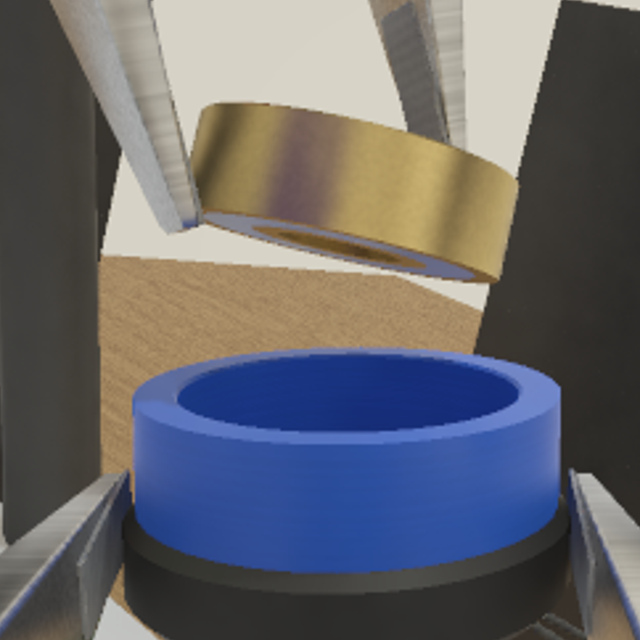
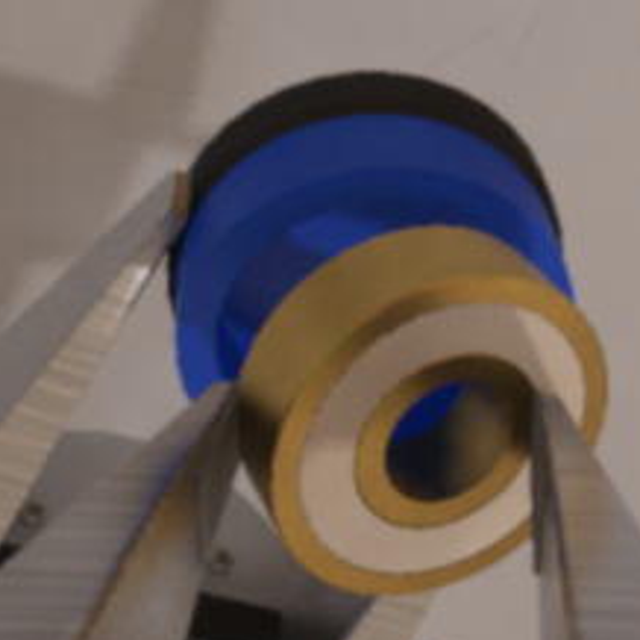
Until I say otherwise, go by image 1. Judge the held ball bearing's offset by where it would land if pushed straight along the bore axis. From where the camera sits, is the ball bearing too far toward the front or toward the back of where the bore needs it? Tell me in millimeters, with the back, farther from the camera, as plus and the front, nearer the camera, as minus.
+5.7 mm
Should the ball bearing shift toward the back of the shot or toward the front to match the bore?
Toward the front
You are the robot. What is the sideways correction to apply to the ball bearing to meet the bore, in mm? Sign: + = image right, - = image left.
+1.3 mm
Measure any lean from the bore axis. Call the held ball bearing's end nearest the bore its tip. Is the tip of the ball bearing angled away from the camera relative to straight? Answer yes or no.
no
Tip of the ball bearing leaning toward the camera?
Yes
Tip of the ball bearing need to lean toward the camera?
No
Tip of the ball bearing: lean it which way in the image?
Right
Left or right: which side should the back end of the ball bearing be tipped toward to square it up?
Left
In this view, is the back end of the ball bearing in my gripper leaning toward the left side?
No
